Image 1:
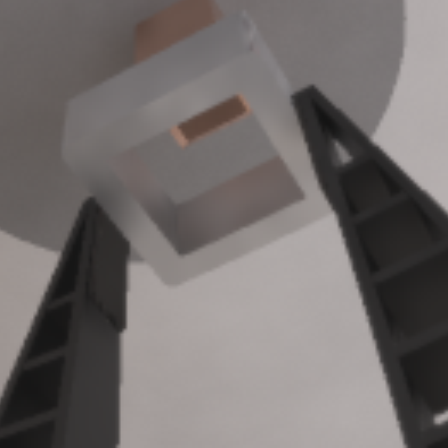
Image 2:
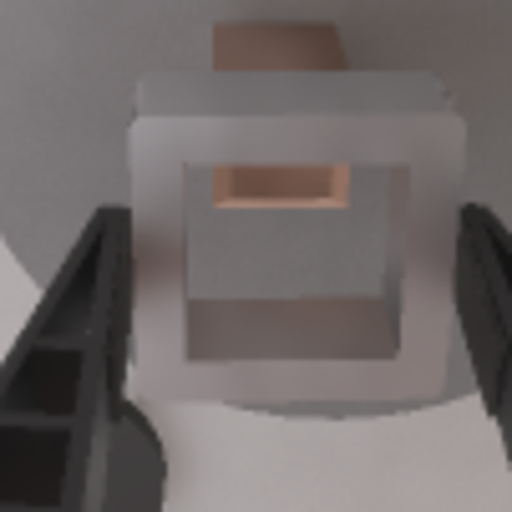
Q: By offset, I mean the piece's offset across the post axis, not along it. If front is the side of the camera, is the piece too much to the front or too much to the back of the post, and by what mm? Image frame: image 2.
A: Too much to the back, 1.8 mm.
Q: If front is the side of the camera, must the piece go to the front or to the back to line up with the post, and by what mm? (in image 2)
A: To the front, 1.8 mm.
